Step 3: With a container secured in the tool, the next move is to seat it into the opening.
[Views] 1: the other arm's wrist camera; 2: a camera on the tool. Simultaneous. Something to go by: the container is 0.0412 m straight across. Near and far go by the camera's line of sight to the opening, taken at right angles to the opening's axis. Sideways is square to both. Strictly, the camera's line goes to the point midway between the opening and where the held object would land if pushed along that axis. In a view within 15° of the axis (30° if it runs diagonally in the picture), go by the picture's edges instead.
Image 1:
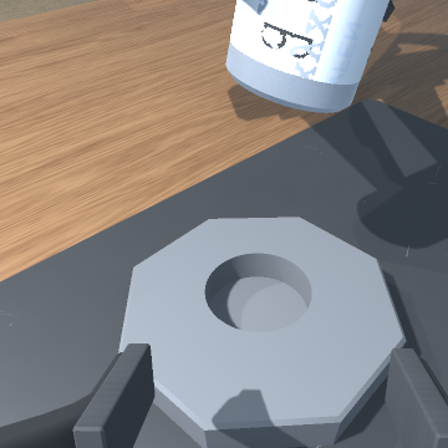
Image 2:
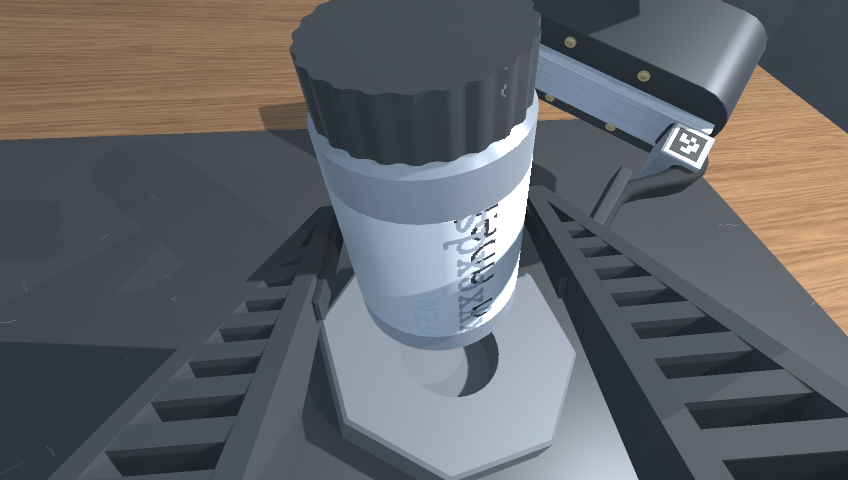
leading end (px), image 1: (288, 87)
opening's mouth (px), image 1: (258, 289)
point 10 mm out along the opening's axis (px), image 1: (259, 271)
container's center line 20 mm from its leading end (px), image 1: (307, 16)
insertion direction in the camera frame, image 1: [-0.04, 0.67, 0.74]
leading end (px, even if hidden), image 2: (438, 285)
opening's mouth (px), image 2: (449, 347)
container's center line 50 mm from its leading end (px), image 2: (424, 137)
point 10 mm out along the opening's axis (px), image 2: (454, 335)
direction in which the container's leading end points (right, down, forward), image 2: [0.08, 0.64, 0.76]
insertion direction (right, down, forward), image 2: [-0.17, 0.63, 0.76]
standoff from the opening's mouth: 68.9 mm
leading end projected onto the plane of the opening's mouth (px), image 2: (404, 383)
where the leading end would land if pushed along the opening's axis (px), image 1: (277, 248)

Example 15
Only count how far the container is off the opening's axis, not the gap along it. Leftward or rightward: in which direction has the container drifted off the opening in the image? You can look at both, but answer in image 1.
Rightward

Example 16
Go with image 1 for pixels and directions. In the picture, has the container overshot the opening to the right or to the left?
It has overshot to the right.

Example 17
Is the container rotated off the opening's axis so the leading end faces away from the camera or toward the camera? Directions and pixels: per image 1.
toward

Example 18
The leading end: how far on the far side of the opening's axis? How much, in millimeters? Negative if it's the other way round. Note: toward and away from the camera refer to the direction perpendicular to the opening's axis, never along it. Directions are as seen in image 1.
+24.4

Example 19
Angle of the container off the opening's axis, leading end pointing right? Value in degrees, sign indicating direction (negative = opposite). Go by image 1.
-12

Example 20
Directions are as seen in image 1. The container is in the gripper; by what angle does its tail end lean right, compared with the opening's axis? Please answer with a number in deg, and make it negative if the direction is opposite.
+12

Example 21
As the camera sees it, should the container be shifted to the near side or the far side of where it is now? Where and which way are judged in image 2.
the far side

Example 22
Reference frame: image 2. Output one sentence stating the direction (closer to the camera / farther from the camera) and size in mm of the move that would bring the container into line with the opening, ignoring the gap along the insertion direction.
Move it 22.8 mm farther from the camera.
